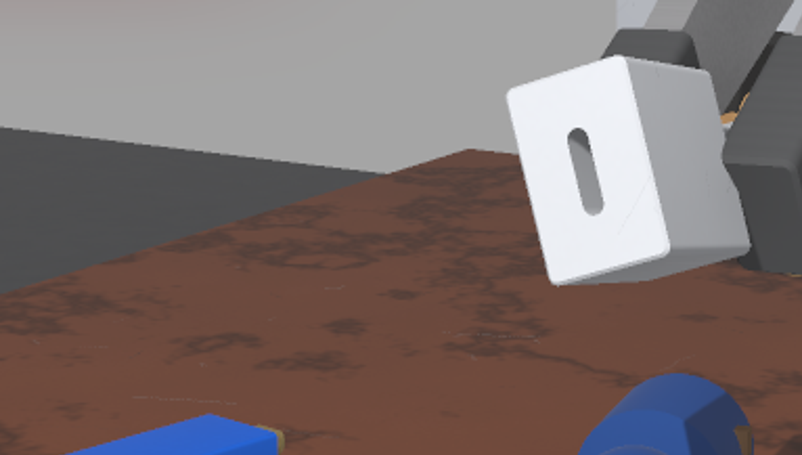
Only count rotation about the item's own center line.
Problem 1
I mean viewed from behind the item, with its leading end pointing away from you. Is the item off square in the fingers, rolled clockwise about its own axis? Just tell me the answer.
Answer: Yes
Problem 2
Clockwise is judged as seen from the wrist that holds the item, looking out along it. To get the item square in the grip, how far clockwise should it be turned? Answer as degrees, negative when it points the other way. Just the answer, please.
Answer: -18
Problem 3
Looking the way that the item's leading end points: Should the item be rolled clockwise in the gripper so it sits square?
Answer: No
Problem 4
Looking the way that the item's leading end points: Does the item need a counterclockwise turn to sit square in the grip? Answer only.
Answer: Yes
